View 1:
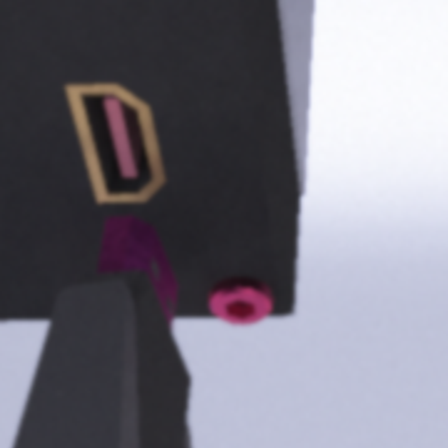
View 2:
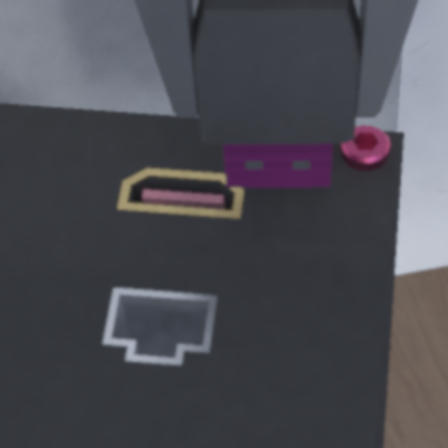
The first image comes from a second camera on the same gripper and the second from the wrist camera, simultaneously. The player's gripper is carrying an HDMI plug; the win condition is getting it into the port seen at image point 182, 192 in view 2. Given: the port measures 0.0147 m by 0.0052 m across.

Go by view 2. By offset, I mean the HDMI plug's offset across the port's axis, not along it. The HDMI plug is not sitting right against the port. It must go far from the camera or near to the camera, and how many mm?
Far from the camera, by 1 mm.

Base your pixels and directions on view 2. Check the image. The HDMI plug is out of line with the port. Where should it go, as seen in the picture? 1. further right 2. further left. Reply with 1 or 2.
2

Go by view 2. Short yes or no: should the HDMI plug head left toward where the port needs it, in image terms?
Yes

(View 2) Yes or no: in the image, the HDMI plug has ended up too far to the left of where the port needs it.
No

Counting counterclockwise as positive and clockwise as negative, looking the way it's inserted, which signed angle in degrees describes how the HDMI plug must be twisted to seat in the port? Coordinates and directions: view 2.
-6°

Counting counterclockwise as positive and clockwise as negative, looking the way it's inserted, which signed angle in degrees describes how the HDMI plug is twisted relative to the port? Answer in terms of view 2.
6°
